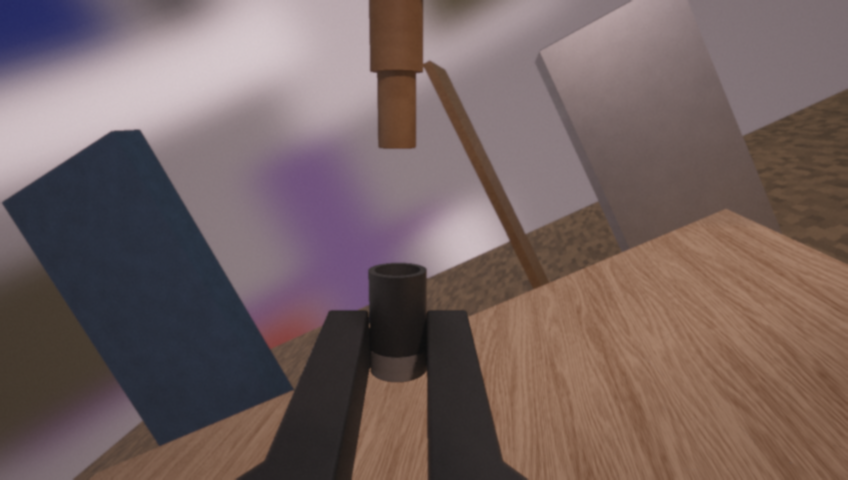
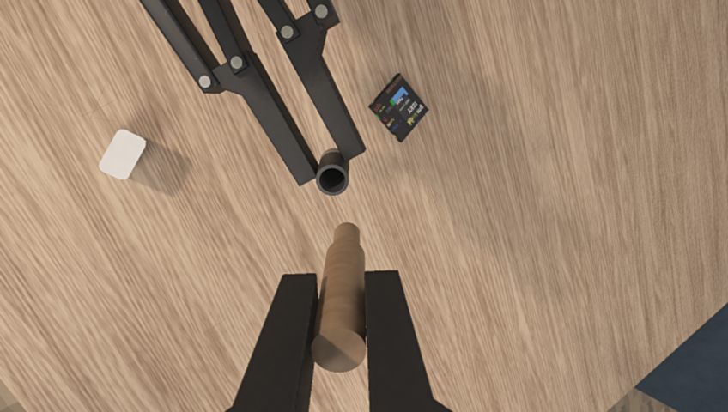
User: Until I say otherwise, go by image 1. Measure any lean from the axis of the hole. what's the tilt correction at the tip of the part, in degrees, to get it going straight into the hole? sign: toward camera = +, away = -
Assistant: +2°
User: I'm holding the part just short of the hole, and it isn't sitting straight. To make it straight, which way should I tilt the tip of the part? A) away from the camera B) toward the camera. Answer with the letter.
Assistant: B
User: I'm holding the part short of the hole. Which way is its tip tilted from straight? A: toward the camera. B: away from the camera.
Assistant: B
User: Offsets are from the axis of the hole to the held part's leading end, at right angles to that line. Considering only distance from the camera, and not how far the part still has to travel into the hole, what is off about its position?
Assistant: It is too far from the camera
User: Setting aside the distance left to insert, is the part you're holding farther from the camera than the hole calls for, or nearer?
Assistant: Farther
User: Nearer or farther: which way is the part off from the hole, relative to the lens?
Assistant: Farther
